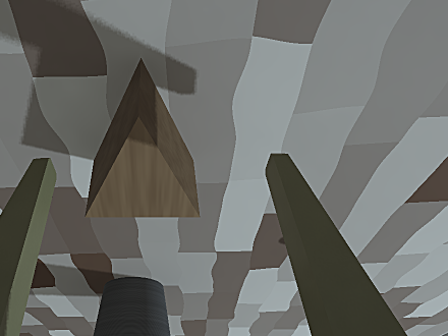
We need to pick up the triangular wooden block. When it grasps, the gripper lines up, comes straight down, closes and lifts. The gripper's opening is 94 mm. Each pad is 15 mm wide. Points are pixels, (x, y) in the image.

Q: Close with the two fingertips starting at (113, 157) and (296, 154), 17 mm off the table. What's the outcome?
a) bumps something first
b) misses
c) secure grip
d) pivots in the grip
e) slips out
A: a
